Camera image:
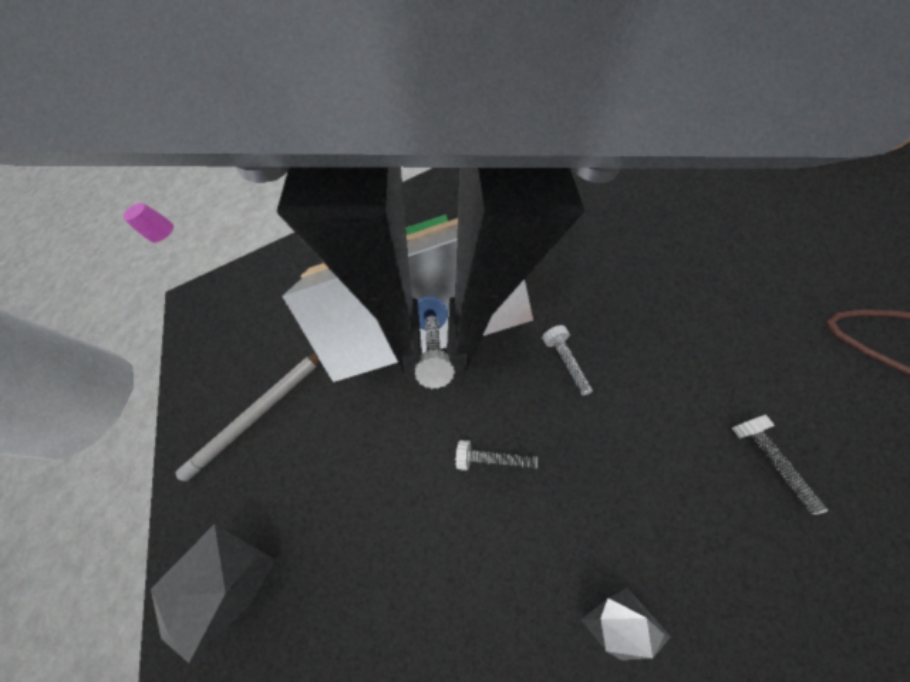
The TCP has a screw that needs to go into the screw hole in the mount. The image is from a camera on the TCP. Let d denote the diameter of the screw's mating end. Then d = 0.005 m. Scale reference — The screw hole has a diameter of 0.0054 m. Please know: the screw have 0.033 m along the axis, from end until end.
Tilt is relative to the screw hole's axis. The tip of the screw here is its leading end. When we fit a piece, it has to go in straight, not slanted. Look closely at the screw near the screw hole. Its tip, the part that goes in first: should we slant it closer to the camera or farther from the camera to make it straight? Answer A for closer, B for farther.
B
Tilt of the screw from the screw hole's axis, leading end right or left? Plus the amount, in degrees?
0°
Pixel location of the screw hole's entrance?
(429, 315)
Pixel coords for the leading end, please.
(431, 321)
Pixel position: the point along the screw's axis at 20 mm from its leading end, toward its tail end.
(433, 349)
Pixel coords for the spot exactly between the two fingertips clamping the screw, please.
(434, 364)
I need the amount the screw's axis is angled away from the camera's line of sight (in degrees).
29
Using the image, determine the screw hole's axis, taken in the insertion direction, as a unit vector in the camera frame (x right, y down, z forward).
[-0.08, -0.46, 0.88]
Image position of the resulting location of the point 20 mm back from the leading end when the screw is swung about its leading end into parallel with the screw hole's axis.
(432, 345)
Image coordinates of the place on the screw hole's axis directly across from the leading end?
(430, 321)
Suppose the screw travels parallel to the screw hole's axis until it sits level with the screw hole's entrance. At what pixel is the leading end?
(431, 314)
